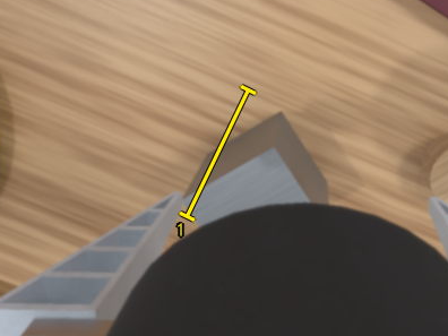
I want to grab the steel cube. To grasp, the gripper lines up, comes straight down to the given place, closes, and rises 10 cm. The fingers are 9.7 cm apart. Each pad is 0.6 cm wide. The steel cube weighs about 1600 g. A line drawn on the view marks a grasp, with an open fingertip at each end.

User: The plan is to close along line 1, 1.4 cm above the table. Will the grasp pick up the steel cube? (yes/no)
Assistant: no
